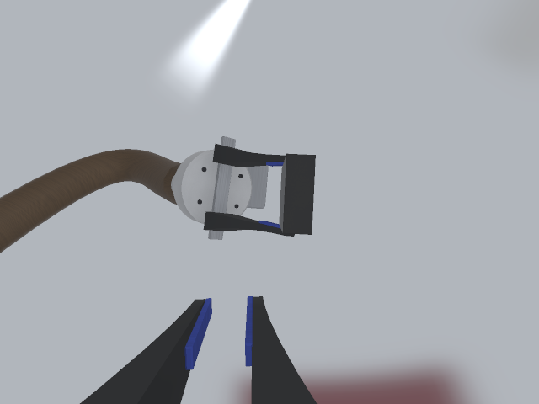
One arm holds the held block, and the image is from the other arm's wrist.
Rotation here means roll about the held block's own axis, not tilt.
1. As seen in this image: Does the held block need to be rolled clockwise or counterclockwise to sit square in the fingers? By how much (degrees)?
clockwise, 5°
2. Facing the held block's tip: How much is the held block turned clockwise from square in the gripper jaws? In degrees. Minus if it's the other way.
-5
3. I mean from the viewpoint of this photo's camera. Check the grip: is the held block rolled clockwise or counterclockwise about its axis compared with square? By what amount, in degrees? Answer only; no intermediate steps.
counterclockwise, 5°
